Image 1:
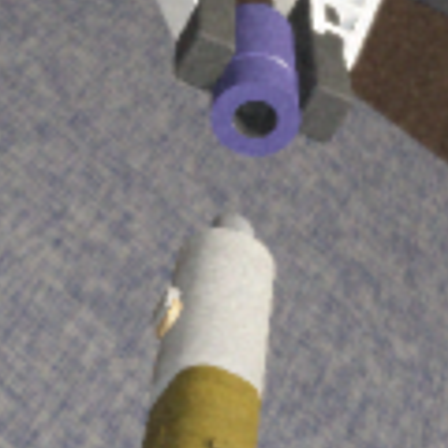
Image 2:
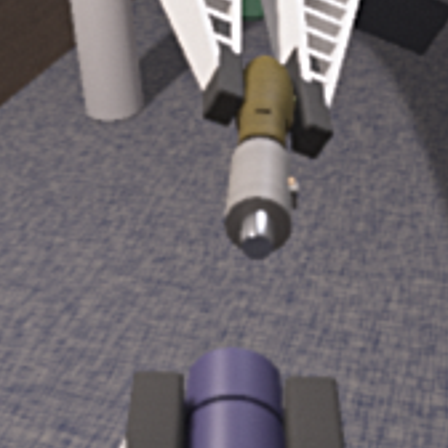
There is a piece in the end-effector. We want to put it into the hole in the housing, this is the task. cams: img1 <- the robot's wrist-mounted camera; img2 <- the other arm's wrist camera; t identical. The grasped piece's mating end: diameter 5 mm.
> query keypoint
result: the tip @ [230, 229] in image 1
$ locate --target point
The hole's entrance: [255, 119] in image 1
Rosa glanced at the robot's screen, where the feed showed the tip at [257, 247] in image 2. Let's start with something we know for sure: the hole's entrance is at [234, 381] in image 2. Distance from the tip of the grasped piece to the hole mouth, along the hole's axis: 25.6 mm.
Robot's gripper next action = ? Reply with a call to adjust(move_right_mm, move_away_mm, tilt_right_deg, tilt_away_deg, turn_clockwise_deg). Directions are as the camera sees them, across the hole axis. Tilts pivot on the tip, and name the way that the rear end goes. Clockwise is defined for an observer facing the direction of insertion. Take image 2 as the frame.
adjust(-3.4, -0.4, -3, -7, 0)
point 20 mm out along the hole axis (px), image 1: [257, 209]
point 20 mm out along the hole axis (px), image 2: [234, 270]
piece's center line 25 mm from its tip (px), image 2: [260, 167]
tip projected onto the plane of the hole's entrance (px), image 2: [261, 384]
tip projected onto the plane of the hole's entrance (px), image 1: [230, 111]
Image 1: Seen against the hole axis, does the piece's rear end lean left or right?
left
